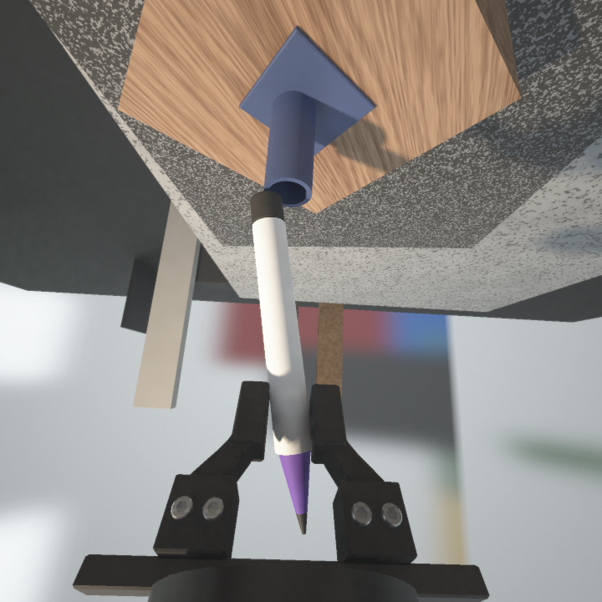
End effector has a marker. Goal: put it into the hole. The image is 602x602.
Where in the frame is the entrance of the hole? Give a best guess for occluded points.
[287, 193]

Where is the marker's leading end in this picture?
[265, 199]

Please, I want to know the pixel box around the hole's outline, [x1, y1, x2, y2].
[268, 181, 306, 204]

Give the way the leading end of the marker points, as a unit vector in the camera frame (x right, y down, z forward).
[-0.12, -0.97, 0.22]

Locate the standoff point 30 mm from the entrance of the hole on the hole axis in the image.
[283, 255]

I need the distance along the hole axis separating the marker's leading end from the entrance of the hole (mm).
2

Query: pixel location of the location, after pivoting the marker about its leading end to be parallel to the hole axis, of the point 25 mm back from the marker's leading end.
[260, 249]

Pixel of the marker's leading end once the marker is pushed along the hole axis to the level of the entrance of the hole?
[266, 196]

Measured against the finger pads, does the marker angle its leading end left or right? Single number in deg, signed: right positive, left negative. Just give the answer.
-10

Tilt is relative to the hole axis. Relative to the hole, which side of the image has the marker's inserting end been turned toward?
Left

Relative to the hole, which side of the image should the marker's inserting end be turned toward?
Right

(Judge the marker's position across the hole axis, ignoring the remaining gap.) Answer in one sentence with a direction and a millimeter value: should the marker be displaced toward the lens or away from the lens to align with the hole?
It should be displaced 4 mm toward the lens.
